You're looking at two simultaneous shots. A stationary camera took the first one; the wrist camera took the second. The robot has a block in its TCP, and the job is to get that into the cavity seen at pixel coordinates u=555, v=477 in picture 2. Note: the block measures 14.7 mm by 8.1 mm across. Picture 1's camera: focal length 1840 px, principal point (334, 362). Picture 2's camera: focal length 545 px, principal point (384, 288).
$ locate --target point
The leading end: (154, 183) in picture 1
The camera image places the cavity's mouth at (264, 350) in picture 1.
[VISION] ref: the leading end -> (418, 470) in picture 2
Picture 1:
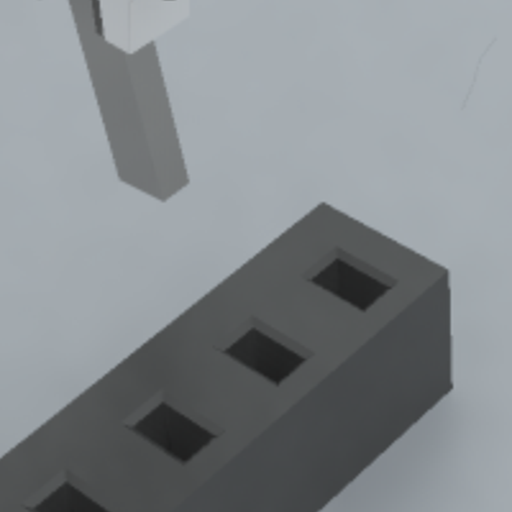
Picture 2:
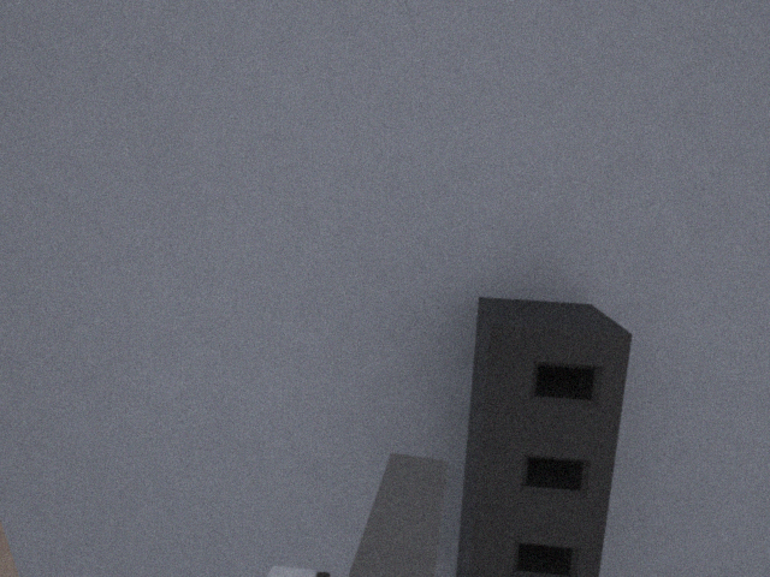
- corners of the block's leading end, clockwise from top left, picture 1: (123, 181), (145, 165), (186, 185), (164, 201)
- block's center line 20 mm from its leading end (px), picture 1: (135, 110)
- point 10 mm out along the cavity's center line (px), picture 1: (259, 317)
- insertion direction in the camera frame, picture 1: [0.06, 0.69, 0.72]
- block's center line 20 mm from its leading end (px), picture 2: (408, 516)
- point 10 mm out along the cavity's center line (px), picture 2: (563, 496)
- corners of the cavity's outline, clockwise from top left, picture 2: (529, 460), (585, 464), (581, 494), (526, 489)
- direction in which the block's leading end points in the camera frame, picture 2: [0.18, -0.19, 0.97]
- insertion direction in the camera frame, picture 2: [0.09, -0.18, 0.98]
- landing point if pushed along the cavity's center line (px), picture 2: (420, 434)
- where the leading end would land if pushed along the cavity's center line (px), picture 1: (166, 250)

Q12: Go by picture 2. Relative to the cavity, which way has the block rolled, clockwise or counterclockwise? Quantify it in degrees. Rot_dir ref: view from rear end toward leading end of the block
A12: 1° clockwise

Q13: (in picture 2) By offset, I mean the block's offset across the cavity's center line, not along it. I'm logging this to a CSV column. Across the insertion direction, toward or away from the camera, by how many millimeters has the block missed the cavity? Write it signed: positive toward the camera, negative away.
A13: 20

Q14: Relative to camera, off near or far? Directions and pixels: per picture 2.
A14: Near

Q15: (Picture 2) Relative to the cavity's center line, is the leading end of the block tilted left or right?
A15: right

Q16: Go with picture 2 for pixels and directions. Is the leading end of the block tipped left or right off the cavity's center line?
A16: right

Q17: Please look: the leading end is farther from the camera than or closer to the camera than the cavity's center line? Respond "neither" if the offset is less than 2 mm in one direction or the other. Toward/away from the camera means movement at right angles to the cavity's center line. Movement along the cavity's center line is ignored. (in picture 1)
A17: farther
